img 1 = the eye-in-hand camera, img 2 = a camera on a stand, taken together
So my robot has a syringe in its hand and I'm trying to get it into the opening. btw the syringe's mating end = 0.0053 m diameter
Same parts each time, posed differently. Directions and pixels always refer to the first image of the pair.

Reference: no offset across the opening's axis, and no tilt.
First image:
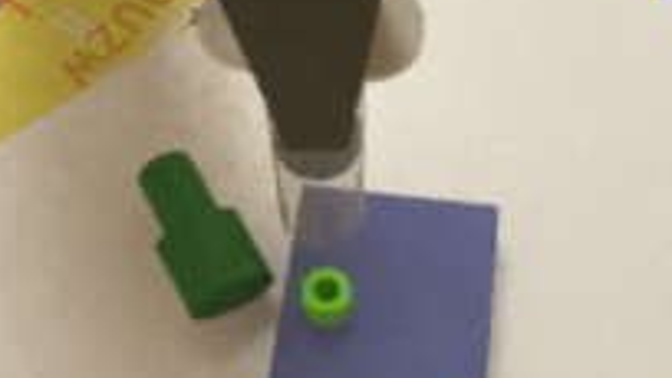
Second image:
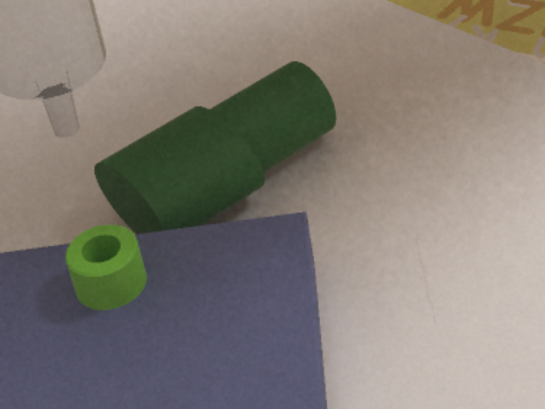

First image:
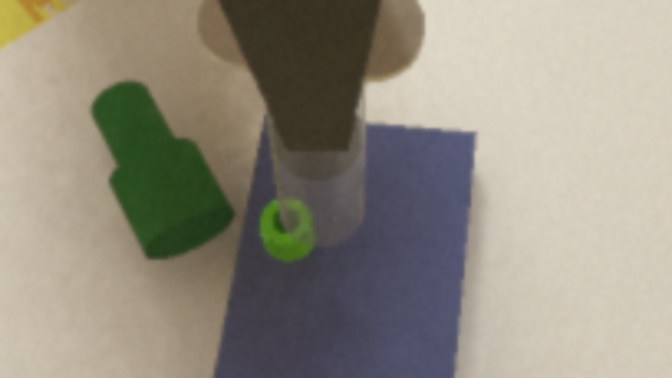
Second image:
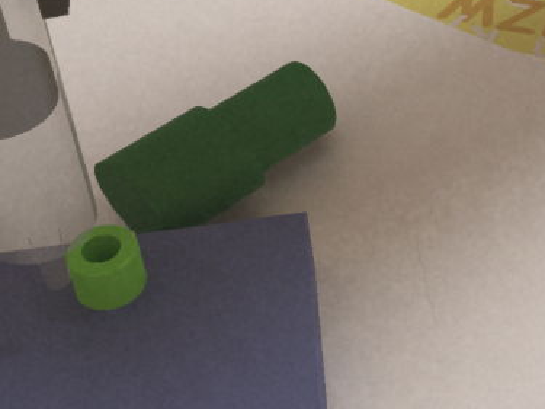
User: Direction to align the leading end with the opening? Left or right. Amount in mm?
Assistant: 8 mm left

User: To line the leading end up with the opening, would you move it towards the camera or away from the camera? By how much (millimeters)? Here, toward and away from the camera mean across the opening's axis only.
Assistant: 9 mm away

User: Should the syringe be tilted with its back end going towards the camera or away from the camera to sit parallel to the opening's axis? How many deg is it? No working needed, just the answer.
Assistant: 0 degrees
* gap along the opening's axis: 4 mm

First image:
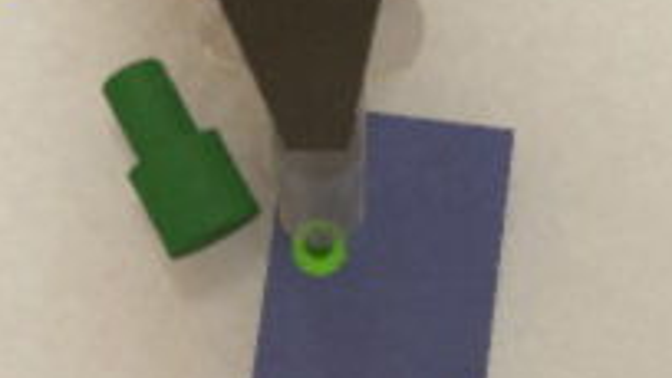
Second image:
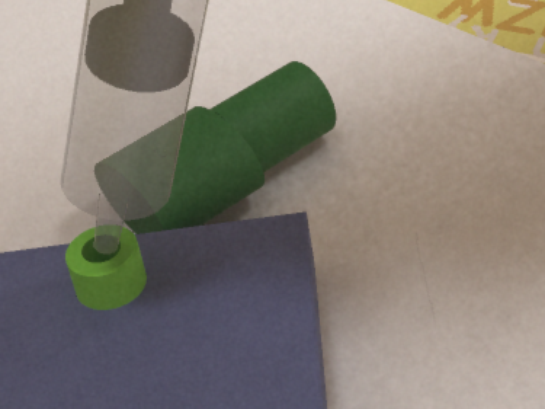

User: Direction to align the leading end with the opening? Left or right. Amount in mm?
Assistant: 1 mm left

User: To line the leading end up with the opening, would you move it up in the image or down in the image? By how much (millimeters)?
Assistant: 1 mm down

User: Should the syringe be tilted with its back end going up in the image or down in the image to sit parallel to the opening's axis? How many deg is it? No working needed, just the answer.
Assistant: 19 degrees down
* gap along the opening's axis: 1 mm
